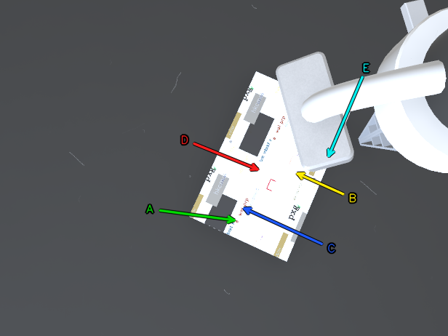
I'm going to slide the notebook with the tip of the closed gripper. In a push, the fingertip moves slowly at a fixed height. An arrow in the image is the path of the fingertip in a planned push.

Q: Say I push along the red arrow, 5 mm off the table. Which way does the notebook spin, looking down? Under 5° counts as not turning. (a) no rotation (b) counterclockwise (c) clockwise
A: b
